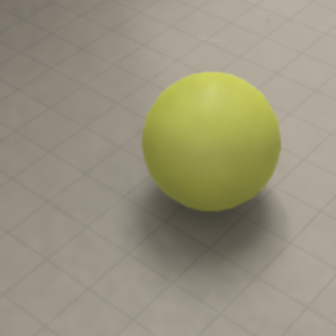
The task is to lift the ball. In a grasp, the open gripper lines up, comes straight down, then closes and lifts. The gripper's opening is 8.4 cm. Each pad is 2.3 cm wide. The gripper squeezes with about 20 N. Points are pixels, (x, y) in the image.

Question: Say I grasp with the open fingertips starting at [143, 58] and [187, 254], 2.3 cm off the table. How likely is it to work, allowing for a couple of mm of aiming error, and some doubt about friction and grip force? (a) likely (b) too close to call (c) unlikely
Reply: a
